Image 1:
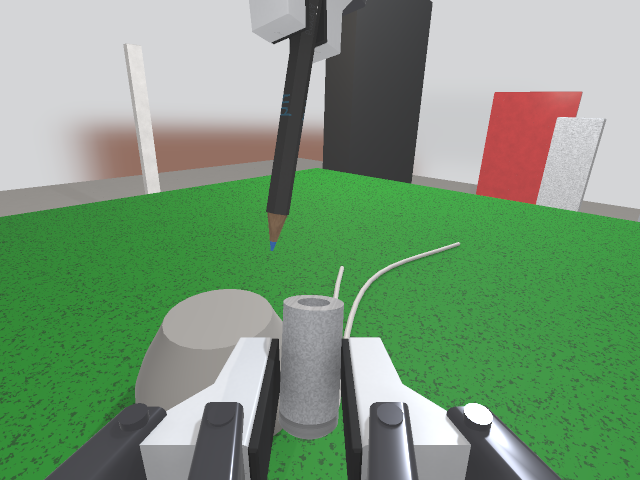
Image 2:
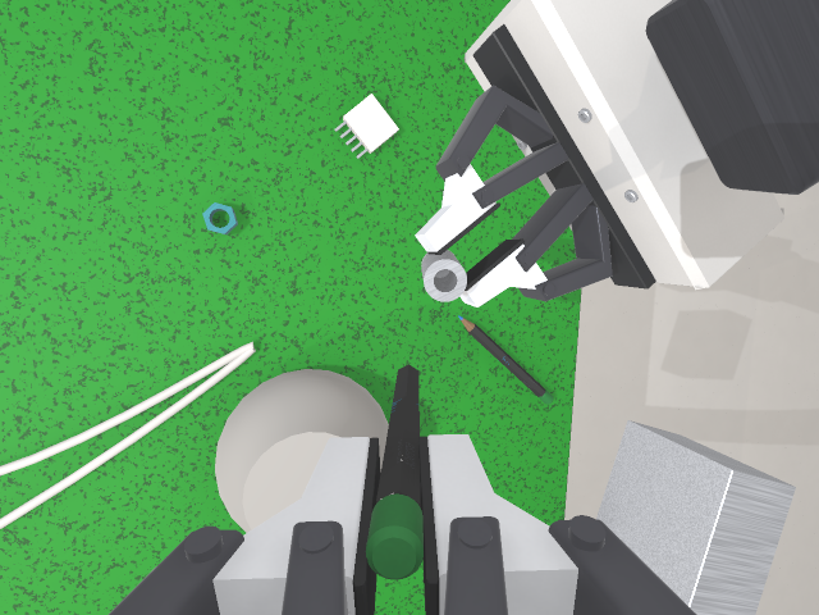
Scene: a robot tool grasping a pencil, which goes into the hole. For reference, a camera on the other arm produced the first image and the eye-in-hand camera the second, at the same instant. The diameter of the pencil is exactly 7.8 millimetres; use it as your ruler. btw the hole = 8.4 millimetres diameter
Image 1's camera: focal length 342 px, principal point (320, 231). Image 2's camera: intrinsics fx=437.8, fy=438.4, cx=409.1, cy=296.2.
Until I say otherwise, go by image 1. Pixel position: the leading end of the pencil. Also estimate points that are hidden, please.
(271, 250)
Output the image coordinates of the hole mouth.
(313, 302)
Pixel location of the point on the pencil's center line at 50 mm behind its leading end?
(295, 97)
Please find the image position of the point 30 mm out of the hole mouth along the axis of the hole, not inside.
(319, 184)
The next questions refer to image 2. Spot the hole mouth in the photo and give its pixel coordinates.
(445, 280)
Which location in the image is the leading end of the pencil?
(408, 365)
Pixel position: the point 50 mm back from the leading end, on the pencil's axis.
(404, 422)
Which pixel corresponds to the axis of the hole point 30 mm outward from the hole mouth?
(453, 302)
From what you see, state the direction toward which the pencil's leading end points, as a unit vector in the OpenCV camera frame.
[0.02, -0.11, 0.99]
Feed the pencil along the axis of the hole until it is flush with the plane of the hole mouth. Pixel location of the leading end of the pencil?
(408, 355)
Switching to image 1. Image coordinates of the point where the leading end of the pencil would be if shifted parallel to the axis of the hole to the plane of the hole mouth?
(270, 279)
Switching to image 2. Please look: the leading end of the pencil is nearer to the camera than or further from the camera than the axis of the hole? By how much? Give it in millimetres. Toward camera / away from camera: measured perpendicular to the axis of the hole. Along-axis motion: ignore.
further, 26.1 mm
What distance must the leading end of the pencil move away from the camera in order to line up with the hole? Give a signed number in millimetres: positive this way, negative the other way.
-26.1
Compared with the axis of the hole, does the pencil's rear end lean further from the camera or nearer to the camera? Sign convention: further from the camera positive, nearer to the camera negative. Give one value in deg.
-8
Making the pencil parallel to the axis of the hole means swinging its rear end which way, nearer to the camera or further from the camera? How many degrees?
further, 8°
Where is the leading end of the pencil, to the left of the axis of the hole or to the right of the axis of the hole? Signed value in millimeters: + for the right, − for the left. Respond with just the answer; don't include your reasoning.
-16.8
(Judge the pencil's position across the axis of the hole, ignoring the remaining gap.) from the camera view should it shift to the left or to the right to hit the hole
to the right
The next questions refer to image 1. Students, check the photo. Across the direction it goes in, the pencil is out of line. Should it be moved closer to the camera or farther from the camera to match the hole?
Closer
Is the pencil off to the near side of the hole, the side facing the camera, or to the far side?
far
